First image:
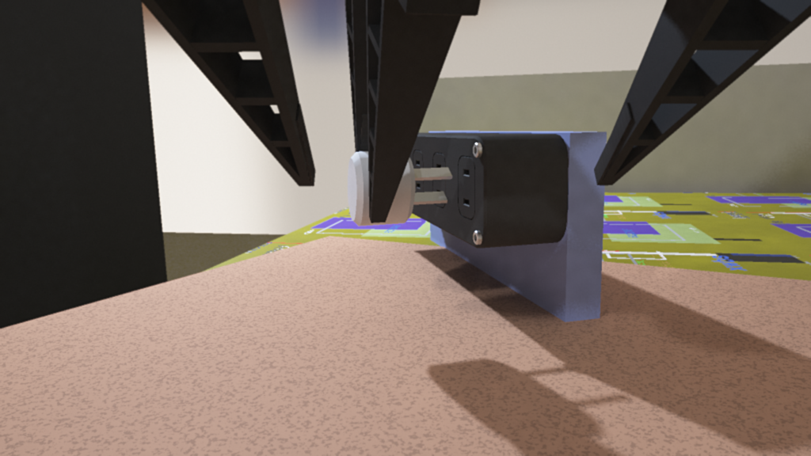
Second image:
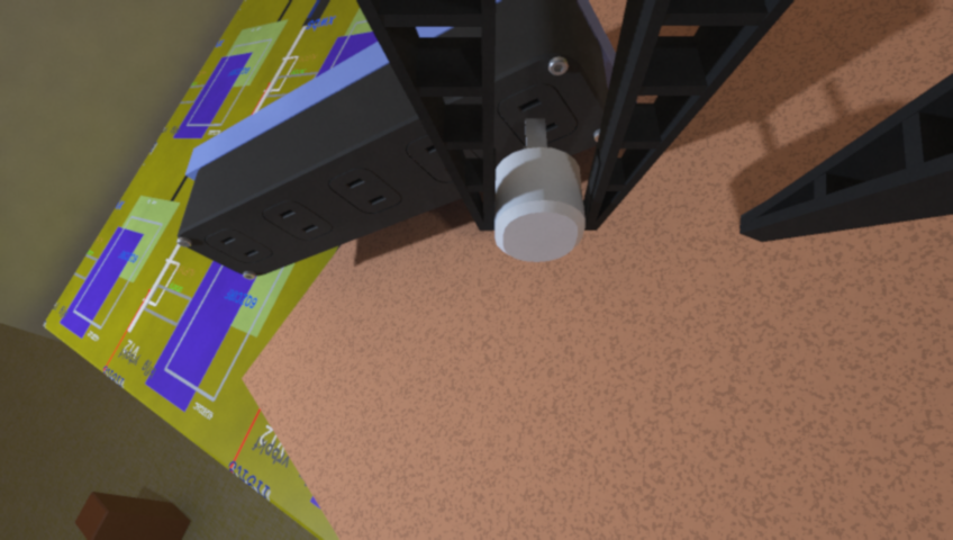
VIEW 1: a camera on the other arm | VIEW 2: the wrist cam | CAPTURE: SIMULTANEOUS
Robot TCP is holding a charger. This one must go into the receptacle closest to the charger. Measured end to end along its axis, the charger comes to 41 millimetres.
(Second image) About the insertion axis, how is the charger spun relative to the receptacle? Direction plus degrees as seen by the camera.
CW 32°

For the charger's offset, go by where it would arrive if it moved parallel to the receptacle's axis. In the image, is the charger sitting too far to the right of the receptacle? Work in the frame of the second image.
No

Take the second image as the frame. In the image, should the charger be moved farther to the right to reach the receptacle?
Yes
